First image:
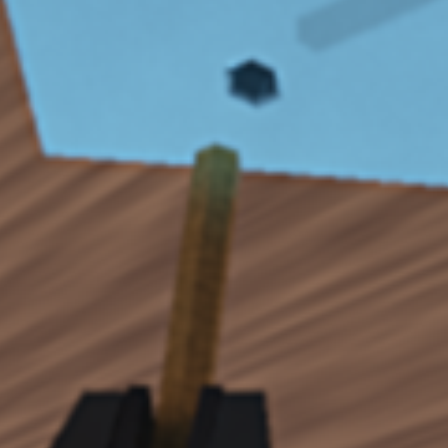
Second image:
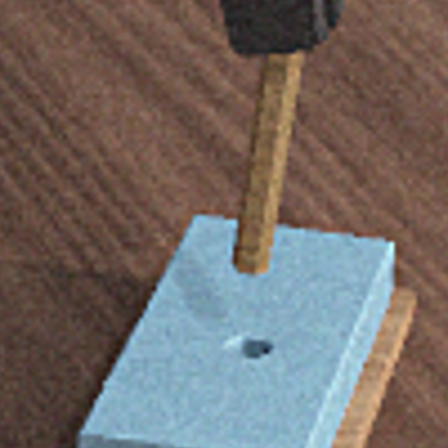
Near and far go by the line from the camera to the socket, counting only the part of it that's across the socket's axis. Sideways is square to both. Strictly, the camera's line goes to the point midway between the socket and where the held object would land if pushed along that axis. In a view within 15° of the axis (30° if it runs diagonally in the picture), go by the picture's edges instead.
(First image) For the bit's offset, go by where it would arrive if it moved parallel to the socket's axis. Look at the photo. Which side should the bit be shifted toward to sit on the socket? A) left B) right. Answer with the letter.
B
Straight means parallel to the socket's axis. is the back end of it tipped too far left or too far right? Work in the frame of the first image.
right
